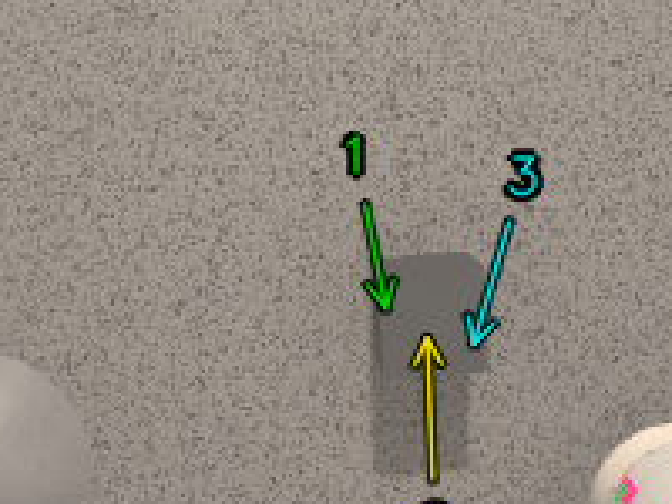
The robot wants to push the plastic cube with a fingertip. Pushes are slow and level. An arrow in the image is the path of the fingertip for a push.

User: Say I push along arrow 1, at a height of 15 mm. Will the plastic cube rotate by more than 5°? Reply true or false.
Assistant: true
